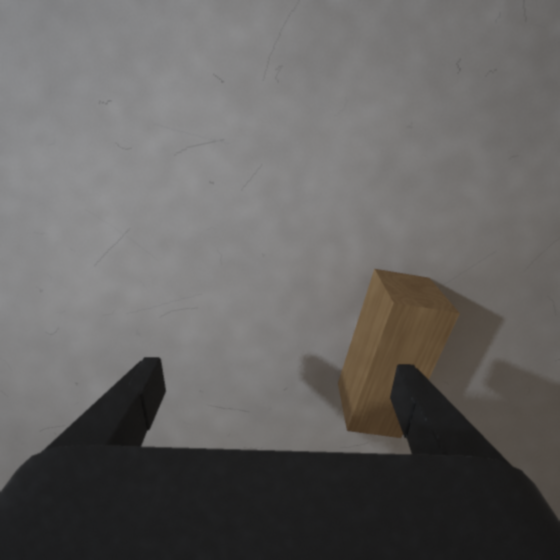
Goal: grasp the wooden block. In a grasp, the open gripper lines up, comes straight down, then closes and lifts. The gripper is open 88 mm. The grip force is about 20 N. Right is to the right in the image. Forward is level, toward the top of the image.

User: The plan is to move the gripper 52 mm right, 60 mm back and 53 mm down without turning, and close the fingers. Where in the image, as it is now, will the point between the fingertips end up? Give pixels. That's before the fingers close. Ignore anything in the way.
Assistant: (367, 394)

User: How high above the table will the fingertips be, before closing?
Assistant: 9 mm

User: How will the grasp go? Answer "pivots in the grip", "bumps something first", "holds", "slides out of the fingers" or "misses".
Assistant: holds

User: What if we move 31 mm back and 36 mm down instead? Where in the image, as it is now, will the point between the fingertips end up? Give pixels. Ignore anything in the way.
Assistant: (279, 375)

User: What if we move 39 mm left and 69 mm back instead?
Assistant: (196, 488)

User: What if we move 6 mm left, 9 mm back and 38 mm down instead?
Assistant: (267, 337)

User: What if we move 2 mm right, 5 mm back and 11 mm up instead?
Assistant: (282, 410)
